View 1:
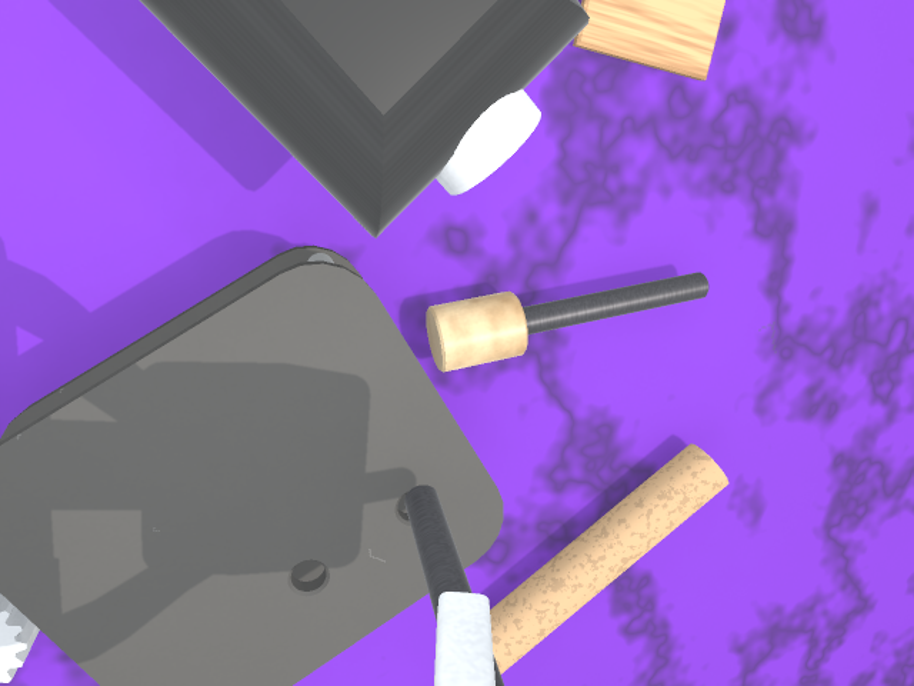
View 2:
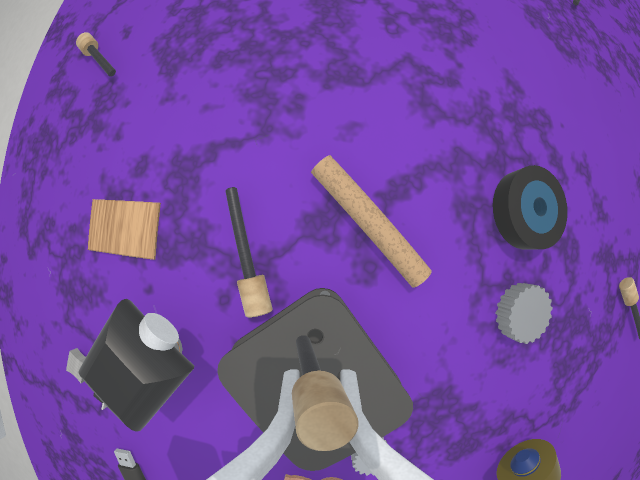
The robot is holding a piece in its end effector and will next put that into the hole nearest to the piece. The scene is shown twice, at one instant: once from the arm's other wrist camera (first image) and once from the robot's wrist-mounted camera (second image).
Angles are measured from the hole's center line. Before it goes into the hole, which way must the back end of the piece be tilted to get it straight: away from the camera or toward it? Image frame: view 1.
The back end must be tilted 7° toward the camera.
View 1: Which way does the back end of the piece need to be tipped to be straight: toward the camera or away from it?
The back end needs to be tipped toward the camera.
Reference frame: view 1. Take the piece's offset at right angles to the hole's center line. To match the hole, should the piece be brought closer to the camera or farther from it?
Farther
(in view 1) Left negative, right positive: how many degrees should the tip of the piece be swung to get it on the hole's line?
-4°
